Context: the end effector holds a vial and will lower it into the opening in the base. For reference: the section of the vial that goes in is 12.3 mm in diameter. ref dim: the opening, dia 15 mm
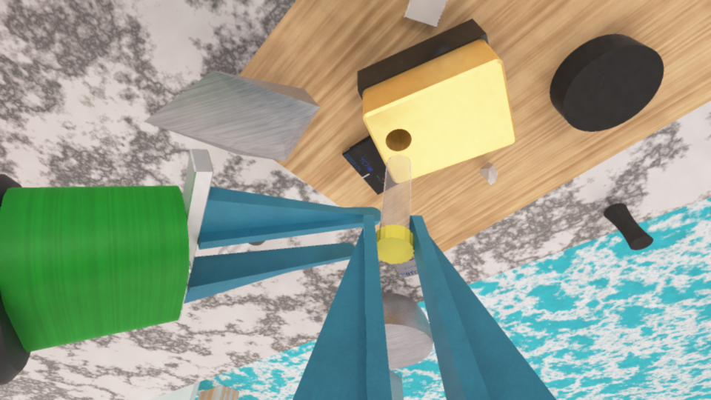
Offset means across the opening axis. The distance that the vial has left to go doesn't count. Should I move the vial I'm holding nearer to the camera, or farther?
I should move it farther.

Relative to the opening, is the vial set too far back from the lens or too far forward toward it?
Too far forward toward the lens, 4.8 mm.

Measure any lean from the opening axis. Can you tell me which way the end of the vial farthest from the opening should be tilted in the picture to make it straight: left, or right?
Right

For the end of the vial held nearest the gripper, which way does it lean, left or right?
left

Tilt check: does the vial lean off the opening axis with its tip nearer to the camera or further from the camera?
further

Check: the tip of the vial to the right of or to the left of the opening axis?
left

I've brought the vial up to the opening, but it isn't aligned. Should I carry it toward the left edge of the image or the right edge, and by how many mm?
The right edge, 1.8 mm

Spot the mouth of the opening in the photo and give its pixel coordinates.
x=398, y=140

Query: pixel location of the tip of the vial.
x=398, y=163

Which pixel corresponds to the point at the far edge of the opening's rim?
x=400, y=151

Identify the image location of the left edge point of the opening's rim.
x=385, y=142

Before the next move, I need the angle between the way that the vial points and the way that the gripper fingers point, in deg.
15°

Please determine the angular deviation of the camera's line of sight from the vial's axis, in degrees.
35°

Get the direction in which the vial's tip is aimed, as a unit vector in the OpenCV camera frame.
[0.13, -0.65, 0.75]

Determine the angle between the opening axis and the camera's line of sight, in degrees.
32°

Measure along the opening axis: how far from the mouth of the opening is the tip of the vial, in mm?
28.8 mm

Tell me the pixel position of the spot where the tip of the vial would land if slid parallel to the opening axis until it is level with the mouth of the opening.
x=394, y=133
